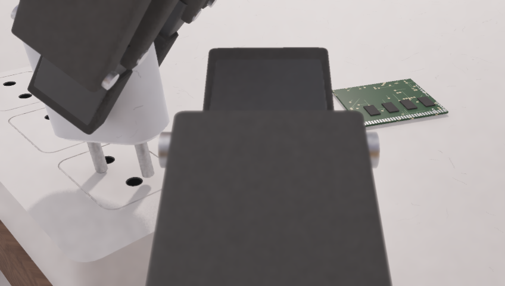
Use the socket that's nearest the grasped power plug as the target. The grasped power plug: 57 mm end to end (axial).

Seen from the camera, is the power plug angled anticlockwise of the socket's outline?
Yes
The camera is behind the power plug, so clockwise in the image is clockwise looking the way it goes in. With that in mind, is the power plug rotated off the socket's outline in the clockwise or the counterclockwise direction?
It's rotated off in the counterclockwise direction.
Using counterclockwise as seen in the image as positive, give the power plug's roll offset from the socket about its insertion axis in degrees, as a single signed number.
29
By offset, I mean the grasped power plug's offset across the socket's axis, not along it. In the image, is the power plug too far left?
No
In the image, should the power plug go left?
Yes
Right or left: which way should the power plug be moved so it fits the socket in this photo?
left
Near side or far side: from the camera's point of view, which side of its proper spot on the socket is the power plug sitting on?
Near side
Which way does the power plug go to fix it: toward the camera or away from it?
Away from the camera, 5 mm.
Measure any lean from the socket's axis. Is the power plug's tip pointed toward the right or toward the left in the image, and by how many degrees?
Toward the right, 8°
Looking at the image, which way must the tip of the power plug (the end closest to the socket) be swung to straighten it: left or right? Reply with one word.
left
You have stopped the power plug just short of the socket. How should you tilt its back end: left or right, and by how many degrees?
Right, 8°
